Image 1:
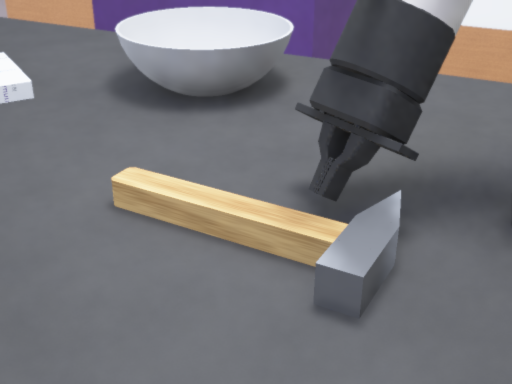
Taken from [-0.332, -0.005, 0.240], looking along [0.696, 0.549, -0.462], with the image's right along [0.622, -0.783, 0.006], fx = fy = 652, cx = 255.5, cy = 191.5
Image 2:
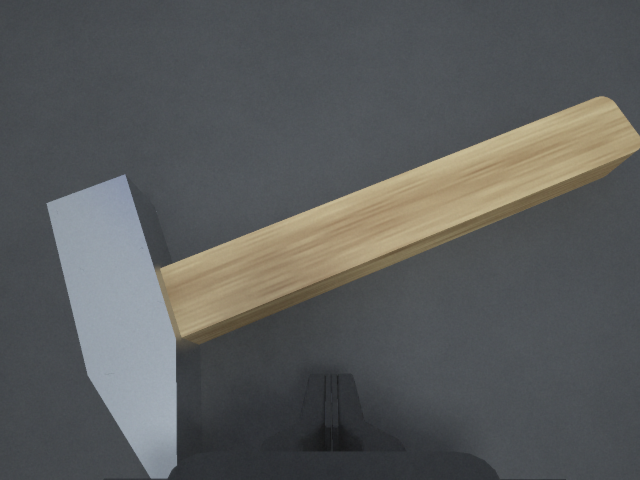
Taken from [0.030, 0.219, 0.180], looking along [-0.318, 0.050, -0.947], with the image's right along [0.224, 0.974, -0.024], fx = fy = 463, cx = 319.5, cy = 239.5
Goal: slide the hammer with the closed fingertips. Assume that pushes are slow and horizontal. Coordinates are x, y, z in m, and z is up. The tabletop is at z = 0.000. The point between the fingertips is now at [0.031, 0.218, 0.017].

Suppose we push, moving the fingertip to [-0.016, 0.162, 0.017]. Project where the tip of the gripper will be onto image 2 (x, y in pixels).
[147, 303]

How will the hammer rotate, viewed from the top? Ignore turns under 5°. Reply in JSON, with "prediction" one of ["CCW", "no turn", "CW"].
{"prediction": "no turn"}
